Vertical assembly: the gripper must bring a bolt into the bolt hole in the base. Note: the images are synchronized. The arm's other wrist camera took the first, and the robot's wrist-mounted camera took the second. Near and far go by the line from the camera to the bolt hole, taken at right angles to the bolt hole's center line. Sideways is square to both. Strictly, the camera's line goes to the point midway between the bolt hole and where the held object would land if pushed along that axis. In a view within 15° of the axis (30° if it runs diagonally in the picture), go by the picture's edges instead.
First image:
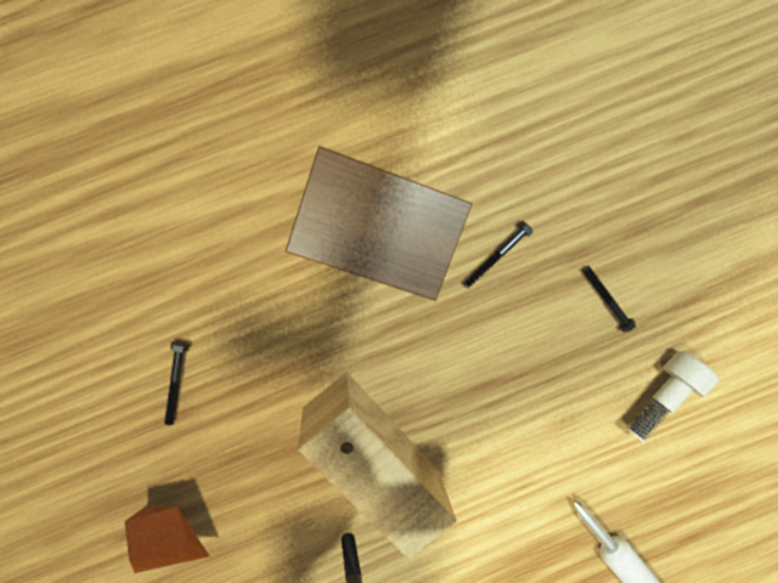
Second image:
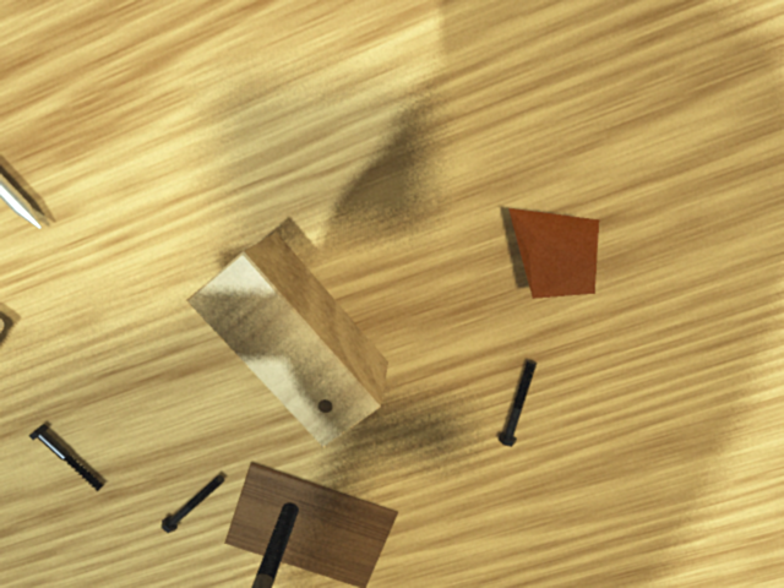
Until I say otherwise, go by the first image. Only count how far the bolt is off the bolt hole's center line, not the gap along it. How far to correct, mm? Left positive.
-0.9 mm

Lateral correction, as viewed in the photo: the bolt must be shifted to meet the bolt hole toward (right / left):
Right

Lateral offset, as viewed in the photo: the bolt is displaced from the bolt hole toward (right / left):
Left

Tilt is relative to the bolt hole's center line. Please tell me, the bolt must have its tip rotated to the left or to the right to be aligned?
To the right.

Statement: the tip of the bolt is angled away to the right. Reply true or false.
false

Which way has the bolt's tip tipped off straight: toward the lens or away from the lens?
Away from the lens, by 8°.
